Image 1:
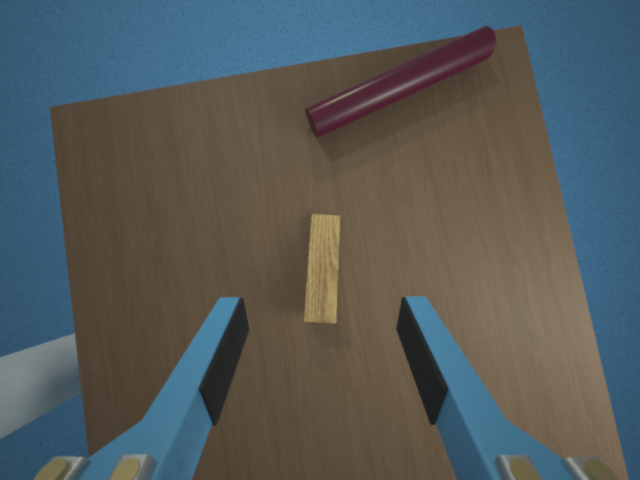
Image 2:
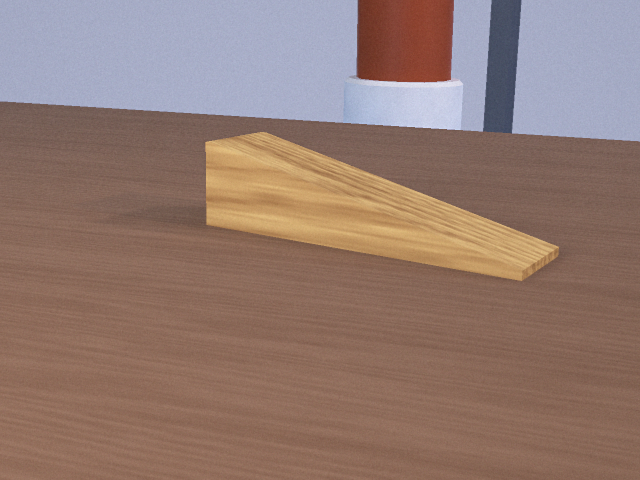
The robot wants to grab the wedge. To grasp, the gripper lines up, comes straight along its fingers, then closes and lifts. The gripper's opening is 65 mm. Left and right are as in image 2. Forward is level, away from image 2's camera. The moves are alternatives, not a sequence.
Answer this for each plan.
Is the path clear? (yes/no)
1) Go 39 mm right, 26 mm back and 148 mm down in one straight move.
yes
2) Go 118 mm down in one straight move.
yes
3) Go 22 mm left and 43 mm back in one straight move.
yes
